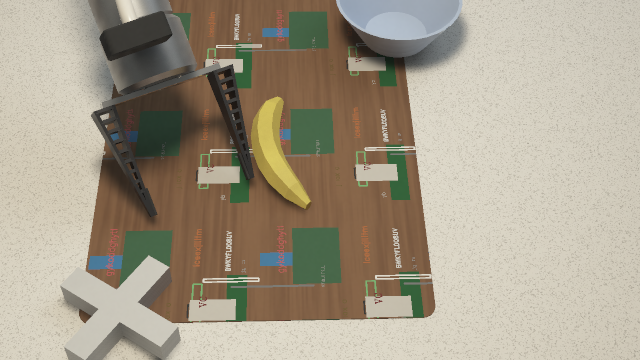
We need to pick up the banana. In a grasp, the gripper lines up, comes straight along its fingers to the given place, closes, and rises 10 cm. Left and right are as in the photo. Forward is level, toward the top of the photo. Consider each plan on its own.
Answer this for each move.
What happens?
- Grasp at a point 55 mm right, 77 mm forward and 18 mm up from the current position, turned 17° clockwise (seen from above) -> It slips out as the fingers close.
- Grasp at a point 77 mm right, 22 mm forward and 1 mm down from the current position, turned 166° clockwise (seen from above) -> It's held firmly, and lifts cleanly.
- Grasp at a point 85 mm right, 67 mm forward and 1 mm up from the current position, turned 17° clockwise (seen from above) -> It's held firmly, and lifts cleanly.
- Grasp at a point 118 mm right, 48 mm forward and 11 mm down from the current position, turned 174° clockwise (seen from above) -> A finger hits the banana on the way in.
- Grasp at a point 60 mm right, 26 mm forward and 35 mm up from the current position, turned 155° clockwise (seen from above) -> The fingers miss it, and close on air.
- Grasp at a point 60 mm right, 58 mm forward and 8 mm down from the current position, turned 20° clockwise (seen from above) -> A finger hits the table on the way in.
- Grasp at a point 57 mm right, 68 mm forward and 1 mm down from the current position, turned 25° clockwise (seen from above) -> It's held firmly, and lifts cleanly.
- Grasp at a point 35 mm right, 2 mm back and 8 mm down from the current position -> A finger hits the banana on the way in.
